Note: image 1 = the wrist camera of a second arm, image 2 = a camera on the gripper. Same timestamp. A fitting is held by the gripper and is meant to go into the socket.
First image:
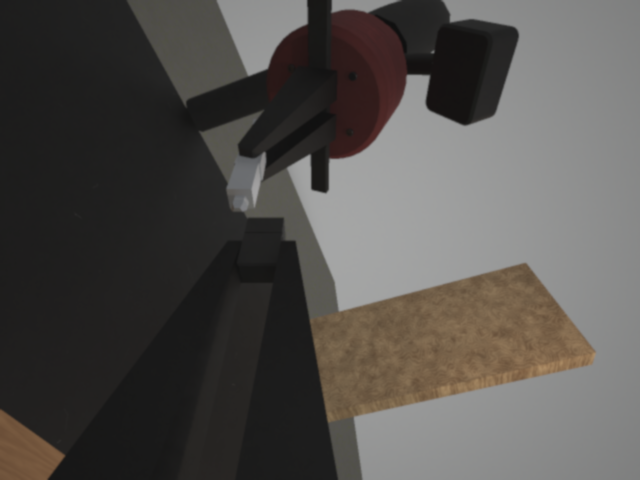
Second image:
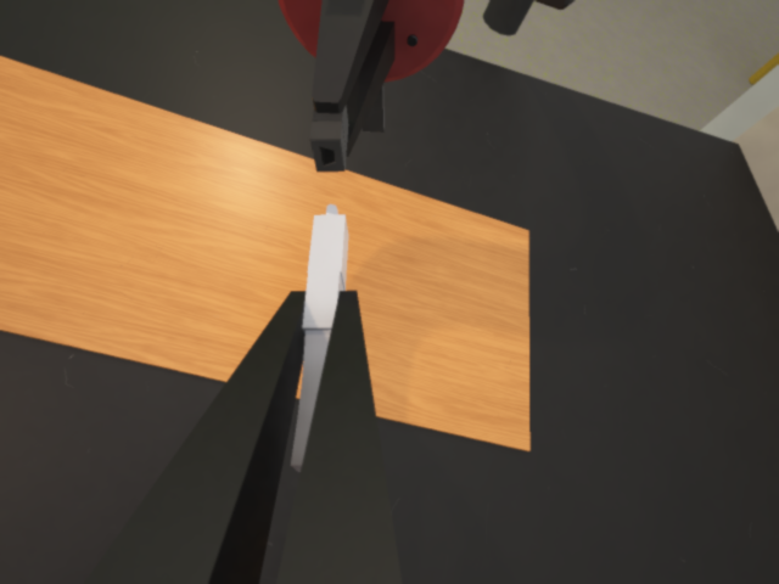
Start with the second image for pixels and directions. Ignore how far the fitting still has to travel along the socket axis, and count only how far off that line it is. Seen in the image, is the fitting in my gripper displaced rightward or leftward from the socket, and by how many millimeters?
Rightward, 3 mm
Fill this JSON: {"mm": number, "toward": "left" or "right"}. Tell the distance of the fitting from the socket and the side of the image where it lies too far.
{"mm": 3, "toward": "right"}
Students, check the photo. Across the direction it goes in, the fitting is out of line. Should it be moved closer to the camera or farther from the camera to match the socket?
Closer
